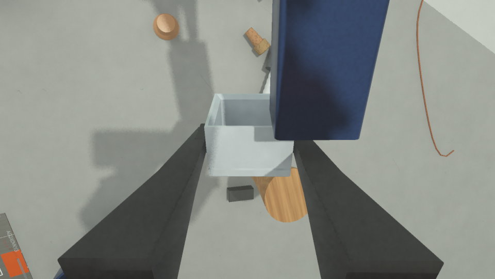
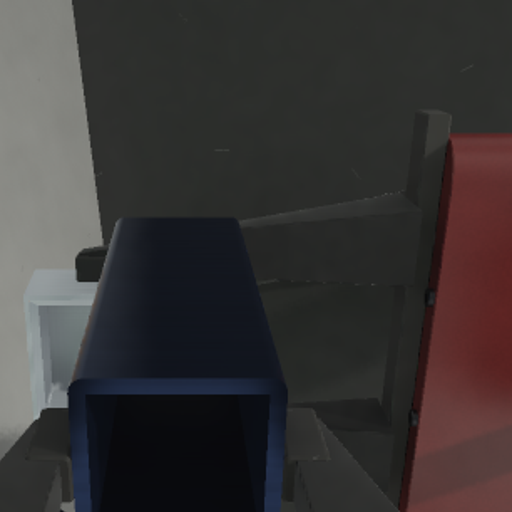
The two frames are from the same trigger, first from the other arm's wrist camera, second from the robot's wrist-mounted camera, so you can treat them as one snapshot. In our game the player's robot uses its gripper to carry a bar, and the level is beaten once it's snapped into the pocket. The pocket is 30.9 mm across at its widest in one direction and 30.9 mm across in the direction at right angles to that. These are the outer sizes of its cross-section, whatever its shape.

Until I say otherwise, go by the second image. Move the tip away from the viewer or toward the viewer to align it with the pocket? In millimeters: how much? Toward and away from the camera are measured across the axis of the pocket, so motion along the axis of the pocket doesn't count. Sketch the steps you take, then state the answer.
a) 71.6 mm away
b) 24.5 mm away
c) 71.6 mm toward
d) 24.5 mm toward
The second image: tip at (177, 278), pocket at (100, 364)
The first image: tip at (309, 121), pocket at (249, 108)
Let g be the gap along the axis, d the offset away from the second image's camera, and s the offset to the right in the second image
s ≈ 19.4 mm
In the second image it looks -23.6 mm out along the axis: 0.36 g + 0.93 d - 0.11 s = -23.6
In the first image it looks -5.2 mm out along the axis: 0.91 g + 0.02 d - 0.41 s = -5.2
Solving: g = 3.6 mm, d = -24.5 mm
So: b

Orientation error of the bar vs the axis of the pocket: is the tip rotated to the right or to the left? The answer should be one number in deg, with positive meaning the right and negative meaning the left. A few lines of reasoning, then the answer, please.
Tip at (177, 278)
50 mm back along its center line: (177, 350)
If it were straight, that would be at (186, 346)
The difference has a component of 9.1 px to the left
At about 5.1 px/mm, that's 9.1 / 5.1 = 1.8 mm
Its tail end leans asin(1.8 / 50) = 2° that way, so its tip points to the right
So: +2

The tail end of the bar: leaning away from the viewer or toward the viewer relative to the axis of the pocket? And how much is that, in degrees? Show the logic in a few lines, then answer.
Tip at (177, 278)
50 mm back along its center line: (177, 350)
If it were straight, that would be at (186, 346)
The difference has a component of 3.8 px away from the viewer
At about 4.86 px/mm, that's 3.8 / 4.86 = 0.8 mm
Its tail end leans asin(0.8 / 50) = 1° that way, so its tip points toward the viewer
So: Away, 1 degree
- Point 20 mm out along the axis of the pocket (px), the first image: (250, 65)
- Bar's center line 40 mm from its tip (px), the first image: (321, 9)
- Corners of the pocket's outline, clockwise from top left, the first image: (220, 95), (279, 95), (286, 123), (213, 123)
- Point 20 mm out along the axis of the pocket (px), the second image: (96, 393)
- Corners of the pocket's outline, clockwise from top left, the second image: (37, 308), (158, 306), (159, 416), (45, 418)
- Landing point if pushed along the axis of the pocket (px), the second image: (177, 274)
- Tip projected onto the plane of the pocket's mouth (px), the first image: (308, 129)

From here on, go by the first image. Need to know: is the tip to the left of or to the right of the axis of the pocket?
Right

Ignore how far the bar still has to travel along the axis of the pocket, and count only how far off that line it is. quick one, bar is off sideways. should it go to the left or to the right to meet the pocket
to the left
